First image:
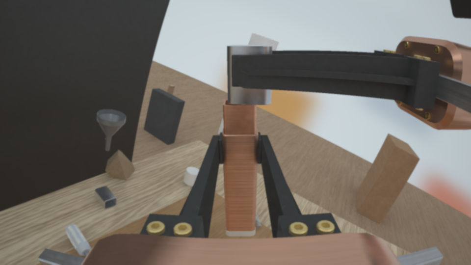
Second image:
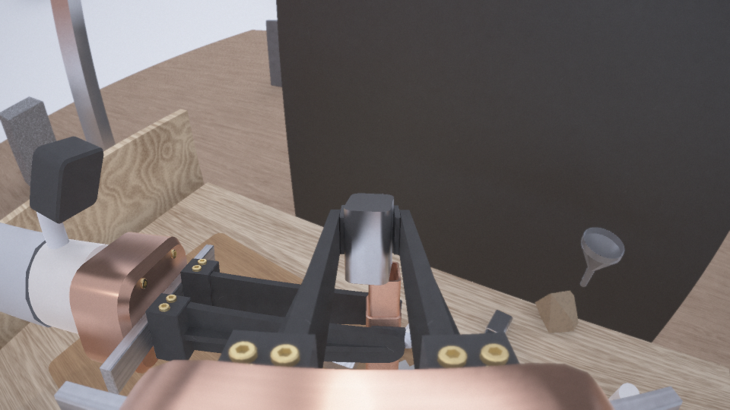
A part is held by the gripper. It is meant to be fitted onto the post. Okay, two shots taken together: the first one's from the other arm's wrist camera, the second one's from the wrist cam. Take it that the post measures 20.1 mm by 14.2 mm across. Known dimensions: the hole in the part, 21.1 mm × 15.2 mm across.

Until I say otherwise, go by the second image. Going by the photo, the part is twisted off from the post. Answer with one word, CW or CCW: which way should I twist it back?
CCW
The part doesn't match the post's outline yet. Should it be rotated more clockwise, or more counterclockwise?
It should be rotated more counterclockwise.
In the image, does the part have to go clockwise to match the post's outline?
No.
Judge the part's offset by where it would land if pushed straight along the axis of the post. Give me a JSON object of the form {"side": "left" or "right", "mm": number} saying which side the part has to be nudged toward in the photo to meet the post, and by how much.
{"side": "right", "mm": 6.7}
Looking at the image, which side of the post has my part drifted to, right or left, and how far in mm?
Left, 6.7 mm
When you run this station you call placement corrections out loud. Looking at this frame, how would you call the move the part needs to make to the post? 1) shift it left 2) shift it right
2
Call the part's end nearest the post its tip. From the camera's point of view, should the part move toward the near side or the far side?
Toward the far side.
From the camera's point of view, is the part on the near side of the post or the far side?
The near side.
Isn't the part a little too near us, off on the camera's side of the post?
Yes
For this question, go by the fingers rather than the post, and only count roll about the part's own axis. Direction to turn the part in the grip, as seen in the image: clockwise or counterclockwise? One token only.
counterclockwise
